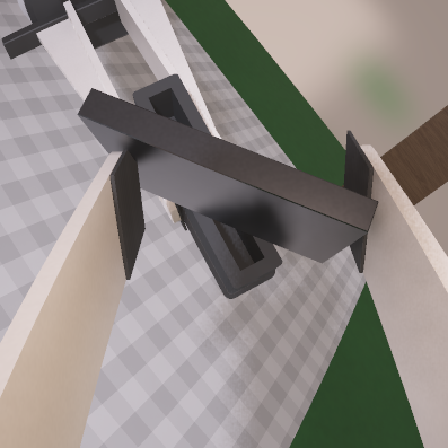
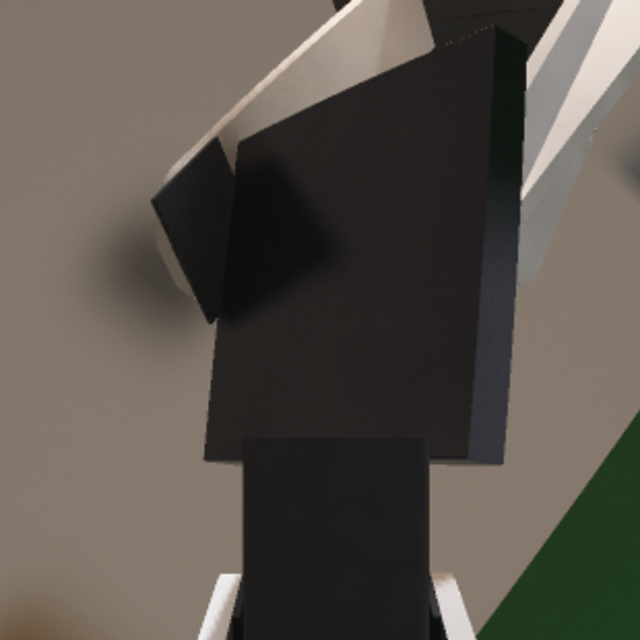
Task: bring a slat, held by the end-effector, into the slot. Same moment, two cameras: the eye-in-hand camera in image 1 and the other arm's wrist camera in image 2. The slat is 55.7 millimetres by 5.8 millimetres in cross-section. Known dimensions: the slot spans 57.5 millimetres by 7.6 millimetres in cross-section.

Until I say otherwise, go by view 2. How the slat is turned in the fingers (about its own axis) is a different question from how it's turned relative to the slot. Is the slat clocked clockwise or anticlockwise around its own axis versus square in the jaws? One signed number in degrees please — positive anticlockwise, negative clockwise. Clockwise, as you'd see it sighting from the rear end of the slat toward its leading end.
-24

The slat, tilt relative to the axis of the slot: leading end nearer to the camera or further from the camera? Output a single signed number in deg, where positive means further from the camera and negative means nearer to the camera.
1

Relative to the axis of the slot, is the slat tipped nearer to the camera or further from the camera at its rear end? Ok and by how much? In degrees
1° nearer

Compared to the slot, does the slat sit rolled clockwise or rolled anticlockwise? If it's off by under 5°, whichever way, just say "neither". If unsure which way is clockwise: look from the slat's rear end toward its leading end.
Anticlockwise

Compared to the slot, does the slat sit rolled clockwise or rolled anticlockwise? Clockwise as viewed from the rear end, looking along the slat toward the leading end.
Anticlockwise

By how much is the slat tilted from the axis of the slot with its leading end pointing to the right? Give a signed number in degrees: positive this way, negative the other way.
-5

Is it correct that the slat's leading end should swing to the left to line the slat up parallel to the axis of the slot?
No

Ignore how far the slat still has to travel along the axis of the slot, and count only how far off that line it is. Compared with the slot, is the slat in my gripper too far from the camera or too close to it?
It's too far from the camera.

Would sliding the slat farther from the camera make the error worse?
Yes
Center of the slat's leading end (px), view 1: (230, 215)
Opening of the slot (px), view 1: (203, 174)
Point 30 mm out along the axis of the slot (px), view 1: (204, 135)
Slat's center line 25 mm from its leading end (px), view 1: (227, 194)
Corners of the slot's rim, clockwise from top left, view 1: (148, 98), (171, 87), (264, 257), (240, 270)
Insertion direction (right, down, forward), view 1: [-0.10, 0.33, 0.94]
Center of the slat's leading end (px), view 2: (328, 462)
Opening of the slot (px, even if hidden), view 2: (335, 470)
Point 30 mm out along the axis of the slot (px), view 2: (334, 224)
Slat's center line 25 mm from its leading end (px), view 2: (345, 278)
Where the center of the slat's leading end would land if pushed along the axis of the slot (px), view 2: (329, 479)
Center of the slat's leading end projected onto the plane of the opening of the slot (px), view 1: (230, 217)
